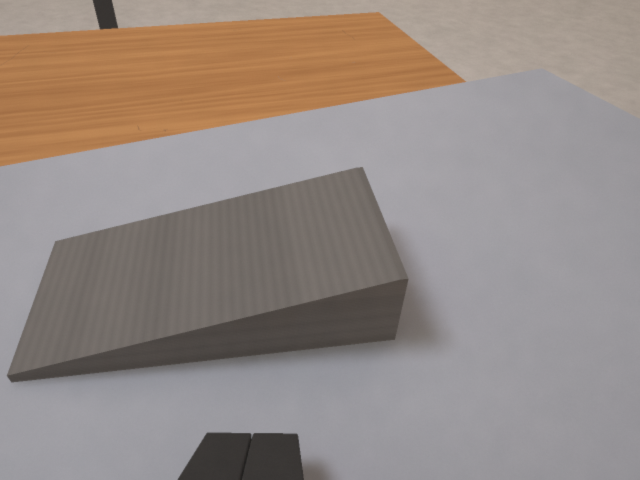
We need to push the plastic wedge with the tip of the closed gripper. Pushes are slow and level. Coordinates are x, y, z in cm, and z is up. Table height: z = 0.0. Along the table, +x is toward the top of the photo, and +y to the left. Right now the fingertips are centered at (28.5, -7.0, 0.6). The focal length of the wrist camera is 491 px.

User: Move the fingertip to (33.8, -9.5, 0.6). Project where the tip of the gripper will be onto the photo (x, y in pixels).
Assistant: (355, 287)

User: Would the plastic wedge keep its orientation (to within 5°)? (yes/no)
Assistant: no
